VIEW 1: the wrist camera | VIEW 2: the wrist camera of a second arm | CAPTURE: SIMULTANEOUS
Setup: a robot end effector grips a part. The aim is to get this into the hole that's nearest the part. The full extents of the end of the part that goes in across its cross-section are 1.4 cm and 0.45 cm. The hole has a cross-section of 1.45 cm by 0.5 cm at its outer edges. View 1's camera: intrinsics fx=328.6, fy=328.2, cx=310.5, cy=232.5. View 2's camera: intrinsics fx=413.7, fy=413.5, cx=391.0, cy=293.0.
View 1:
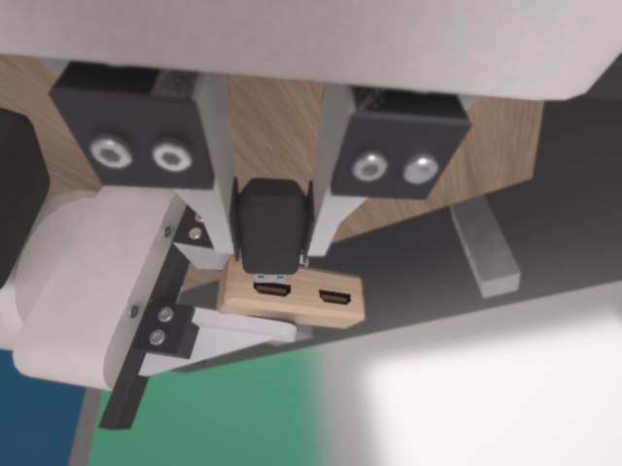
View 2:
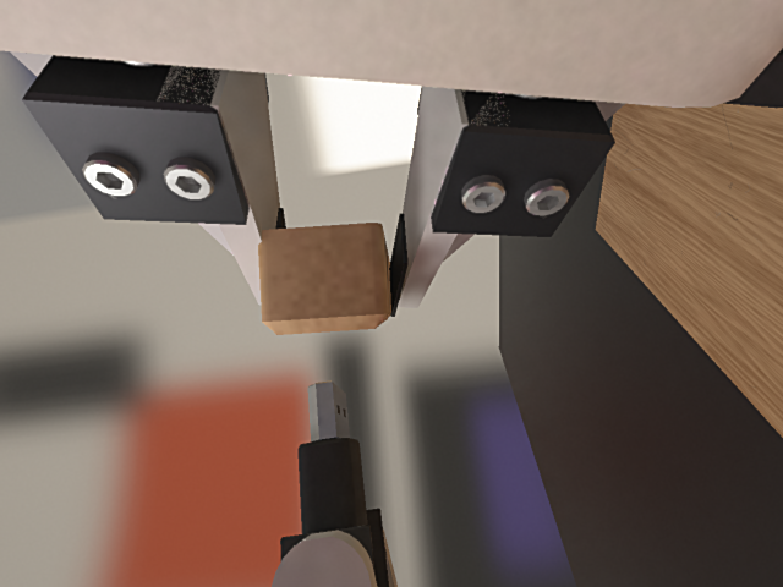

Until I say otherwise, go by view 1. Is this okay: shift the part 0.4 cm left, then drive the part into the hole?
Not yet. That move goes the wrong way. Tilt the part's tail end 19° right and 4° down in the image, pivoting on its leading end. Move the part 0.4 cm right. Then guide it straight in.
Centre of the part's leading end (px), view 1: (270, 276)
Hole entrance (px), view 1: (272, 288)
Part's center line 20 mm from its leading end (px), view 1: (271, 245)
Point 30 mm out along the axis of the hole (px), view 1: (307, 256)
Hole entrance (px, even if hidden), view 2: (327, 328)
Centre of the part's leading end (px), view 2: (326, 388)
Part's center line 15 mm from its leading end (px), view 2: (334, 480)
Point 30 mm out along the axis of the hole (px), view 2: (336, 490)
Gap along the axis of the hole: 1.0 cm
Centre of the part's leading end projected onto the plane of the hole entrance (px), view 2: (323, 329)
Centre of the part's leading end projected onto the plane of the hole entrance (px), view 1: (261, 286)
